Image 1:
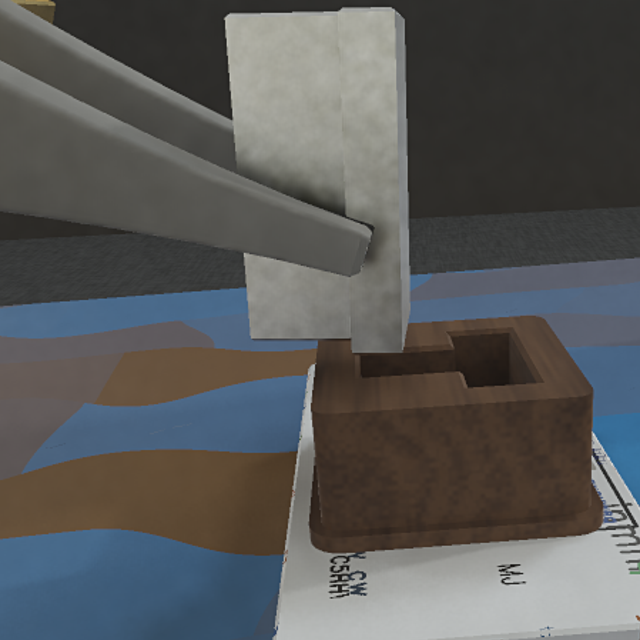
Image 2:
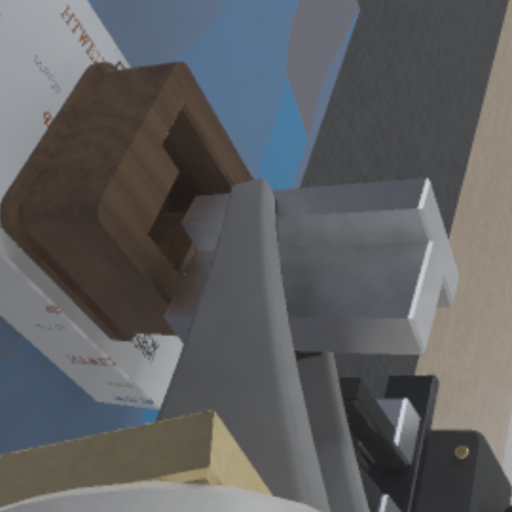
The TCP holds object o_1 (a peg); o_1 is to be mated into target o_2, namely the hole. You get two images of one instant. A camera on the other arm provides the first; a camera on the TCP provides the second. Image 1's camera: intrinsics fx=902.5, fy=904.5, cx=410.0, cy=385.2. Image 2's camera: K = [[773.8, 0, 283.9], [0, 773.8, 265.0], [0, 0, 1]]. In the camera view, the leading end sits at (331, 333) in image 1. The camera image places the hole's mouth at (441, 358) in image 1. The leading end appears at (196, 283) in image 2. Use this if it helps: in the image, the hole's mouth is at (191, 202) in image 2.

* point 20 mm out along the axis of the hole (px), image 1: (436, 240)
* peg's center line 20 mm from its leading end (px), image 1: (325, 208)
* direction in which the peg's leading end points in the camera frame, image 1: [0.02, 0.94, 0.34]
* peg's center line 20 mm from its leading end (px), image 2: (286, 282)
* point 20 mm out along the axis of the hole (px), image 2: (275, 199)
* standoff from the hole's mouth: 7 mm
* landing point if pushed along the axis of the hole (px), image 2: (168, 283)
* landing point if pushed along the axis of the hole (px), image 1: (334, 373)

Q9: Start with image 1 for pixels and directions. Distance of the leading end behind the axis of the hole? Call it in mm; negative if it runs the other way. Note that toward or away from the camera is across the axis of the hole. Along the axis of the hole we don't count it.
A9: -4

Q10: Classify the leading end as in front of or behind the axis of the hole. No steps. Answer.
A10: in front

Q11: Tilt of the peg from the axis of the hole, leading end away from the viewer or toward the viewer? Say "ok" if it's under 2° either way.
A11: ok

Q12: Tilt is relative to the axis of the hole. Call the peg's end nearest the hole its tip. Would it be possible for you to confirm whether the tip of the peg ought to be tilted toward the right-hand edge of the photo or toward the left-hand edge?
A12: It ought to be tilted toward the right-hand edge.

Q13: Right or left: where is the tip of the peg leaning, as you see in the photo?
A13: left

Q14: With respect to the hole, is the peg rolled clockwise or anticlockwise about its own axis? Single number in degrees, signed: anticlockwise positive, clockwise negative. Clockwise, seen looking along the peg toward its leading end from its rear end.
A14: -6.1

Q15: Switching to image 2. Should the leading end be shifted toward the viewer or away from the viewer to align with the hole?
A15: away

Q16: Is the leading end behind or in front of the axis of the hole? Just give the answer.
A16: in front
